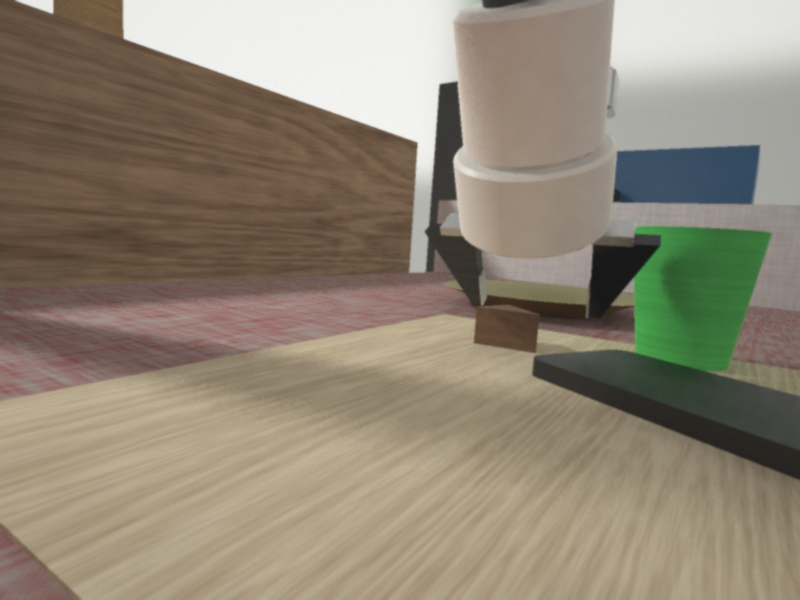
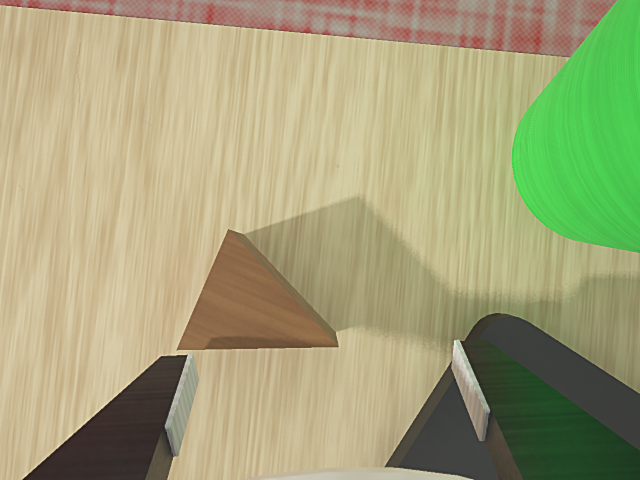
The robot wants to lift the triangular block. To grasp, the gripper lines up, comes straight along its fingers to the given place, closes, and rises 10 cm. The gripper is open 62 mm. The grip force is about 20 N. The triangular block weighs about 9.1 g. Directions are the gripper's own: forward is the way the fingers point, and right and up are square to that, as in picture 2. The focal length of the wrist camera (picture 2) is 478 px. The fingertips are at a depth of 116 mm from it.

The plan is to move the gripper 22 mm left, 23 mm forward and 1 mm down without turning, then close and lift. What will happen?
It's held firmly, and lifts cleanly.

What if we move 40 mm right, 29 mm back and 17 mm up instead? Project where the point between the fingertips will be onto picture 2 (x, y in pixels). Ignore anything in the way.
(560, 386)
